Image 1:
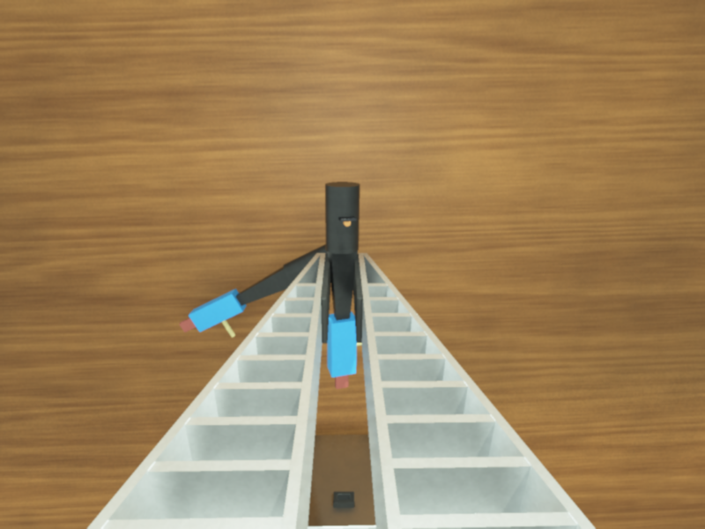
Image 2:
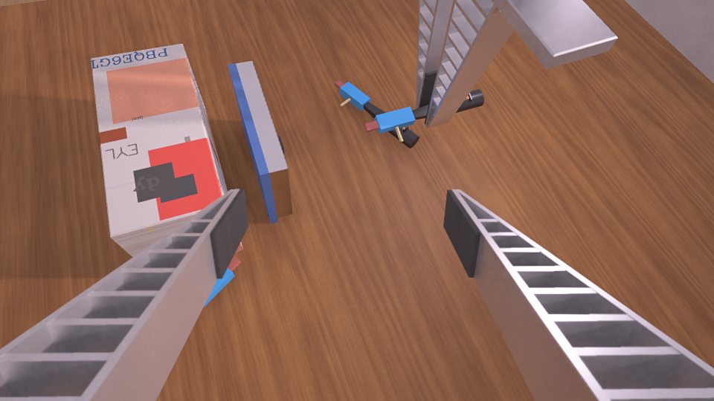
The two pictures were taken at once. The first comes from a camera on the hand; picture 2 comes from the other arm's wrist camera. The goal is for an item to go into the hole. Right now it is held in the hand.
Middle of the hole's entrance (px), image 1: x=343, y=496
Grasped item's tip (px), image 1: x=341, y=386
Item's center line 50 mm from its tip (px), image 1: x=342, y=260
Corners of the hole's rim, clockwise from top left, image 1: x=337, y=494, x=350, y=494, x=350, y=499, x=337, y=499
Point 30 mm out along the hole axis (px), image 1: x=344, y=434
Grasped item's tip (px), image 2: x=365, y=127
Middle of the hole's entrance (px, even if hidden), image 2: x=282, y=144
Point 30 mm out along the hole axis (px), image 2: x=335, y=132
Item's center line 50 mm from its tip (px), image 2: x=443, y=107
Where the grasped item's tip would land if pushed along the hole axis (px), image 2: x=282, y=146
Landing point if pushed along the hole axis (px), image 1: x=341, y=490

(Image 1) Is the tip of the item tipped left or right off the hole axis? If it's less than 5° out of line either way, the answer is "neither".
neither

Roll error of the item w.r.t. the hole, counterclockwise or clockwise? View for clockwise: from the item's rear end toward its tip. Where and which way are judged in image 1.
Counterclockwise

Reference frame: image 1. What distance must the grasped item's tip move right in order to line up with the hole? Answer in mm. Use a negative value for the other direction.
1

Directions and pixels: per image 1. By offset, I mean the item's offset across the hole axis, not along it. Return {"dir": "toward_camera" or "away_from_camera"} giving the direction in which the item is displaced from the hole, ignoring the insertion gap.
{"dir": "away_from_camera"}

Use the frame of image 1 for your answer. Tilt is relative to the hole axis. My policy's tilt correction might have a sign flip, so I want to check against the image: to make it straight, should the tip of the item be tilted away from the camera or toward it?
The tip should be tilted toward the camera.

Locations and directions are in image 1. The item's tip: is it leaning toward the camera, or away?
away

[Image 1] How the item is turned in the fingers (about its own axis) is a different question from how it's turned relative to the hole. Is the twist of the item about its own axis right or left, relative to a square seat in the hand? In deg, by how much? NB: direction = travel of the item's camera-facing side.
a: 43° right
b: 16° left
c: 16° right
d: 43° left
c

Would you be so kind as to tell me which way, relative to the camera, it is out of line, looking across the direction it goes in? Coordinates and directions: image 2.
Away from the camera

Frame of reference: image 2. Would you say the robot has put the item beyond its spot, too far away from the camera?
Yes
